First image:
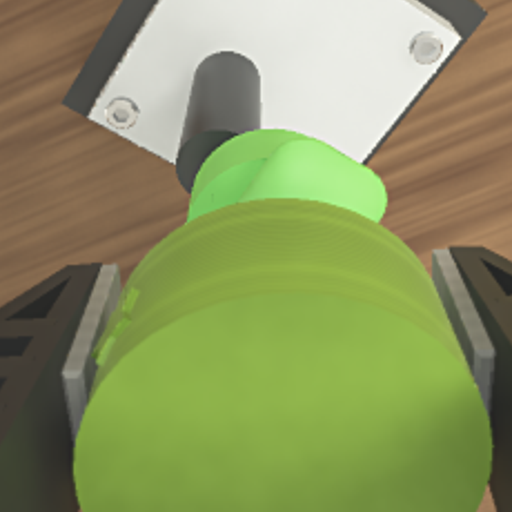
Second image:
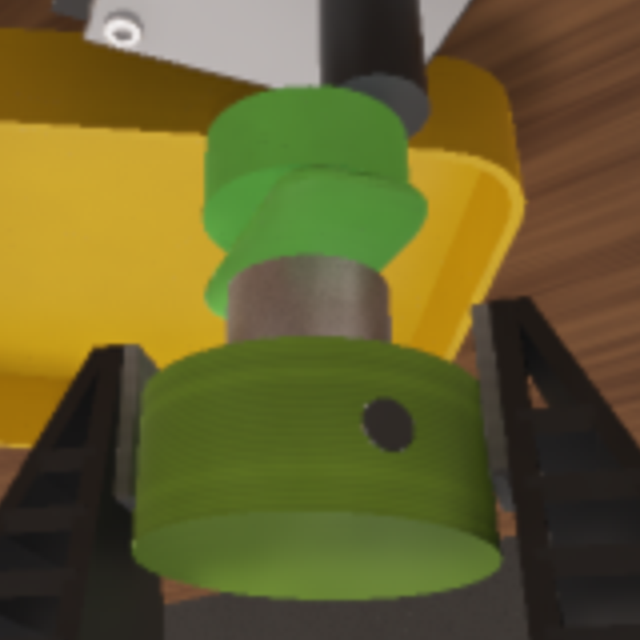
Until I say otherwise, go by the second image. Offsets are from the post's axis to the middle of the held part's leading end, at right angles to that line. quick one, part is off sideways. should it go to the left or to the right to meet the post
to the right
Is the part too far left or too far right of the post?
left
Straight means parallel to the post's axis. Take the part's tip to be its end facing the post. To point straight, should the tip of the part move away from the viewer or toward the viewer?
away
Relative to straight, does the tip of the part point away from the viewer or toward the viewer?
toward
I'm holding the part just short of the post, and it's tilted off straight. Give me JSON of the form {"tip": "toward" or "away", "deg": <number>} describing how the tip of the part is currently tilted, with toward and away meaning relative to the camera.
{"tip": "toward", "deg": 6}
